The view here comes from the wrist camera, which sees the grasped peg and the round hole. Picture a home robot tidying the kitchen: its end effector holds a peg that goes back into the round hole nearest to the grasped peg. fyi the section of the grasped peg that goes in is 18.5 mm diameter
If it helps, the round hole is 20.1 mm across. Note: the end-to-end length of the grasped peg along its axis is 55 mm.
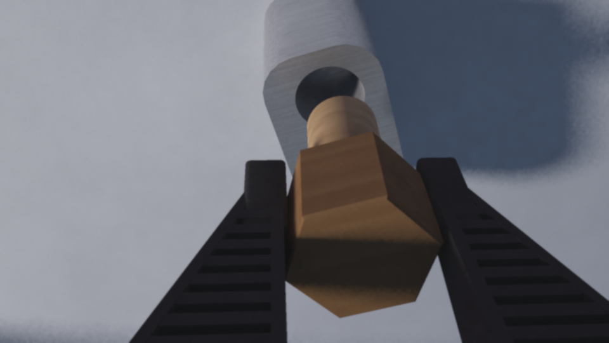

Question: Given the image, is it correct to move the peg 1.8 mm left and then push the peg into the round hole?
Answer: No. Swing the peg's tail end 3° to the far side, pivoting on its tip. Then make that move, and guide it straight in.
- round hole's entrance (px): [330, 98]
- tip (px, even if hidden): [341, 124]
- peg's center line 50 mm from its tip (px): [359, 245]
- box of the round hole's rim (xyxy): [295, 66, 364, 128]
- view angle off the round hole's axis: 29°
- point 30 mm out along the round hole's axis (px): [340, 157]
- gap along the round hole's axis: 14.6 mm
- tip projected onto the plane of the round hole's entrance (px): [336, 98]
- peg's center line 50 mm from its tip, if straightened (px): [365, 254]
